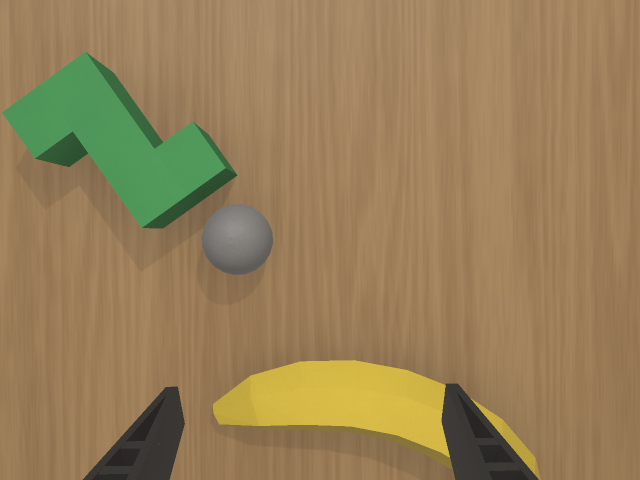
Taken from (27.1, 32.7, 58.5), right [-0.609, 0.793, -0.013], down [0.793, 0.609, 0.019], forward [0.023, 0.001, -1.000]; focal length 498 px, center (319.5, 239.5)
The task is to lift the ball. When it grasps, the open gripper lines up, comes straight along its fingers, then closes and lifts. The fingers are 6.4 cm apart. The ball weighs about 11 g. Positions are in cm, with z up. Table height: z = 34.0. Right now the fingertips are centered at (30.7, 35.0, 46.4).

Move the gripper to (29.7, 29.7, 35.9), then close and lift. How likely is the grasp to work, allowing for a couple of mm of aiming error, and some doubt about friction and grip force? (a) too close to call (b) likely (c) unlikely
b

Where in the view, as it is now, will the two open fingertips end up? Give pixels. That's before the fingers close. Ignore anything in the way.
(169, 236) and (309, 234)

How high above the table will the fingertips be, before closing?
1.9 cm

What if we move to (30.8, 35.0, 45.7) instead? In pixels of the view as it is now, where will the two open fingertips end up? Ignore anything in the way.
(188, 397) and (434, 394)

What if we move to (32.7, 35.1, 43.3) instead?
(173, 421) and (380, 419)
